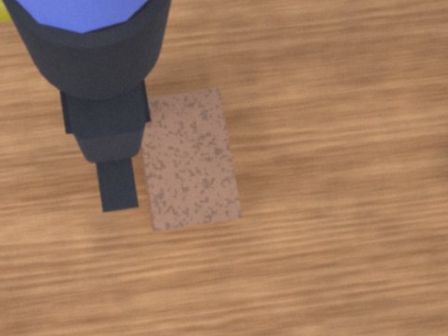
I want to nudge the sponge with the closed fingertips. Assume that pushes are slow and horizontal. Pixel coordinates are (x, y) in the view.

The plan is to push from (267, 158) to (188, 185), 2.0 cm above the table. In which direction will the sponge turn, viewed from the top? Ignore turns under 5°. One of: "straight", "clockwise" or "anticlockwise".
clockwise
